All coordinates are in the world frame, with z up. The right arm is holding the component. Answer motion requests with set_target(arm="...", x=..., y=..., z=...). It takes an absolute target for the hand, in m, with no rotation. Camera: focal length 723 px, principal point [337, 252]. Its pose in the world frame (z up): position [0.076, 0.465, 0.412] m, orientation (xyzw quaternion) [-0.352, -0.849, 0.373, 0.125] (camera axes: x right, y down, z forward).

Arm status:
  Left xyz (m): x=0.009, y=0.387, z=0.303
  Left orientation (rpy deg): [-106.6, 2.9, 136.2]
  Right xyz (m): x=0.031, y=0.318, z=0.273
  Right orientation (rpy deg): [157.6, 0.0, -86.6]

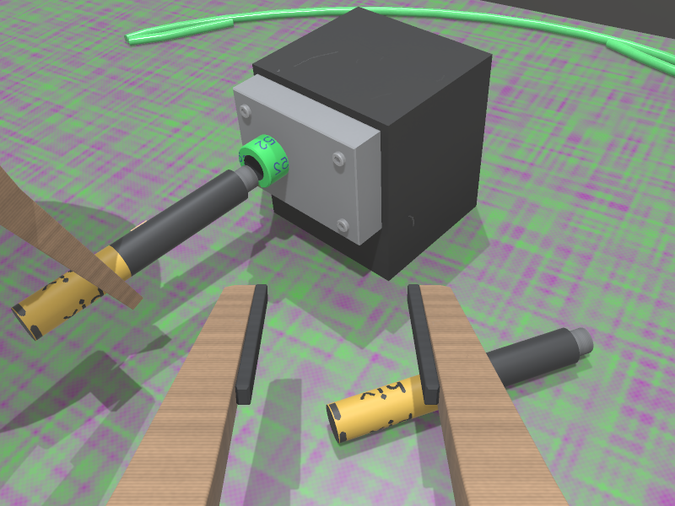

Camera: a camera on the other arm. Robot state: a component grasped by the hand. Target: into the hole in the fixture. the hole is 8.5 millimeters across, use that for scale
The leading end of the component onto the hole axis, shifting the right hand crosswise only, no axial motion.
set_target(arm="right", x=0.031, y=0.319, z=0.276)
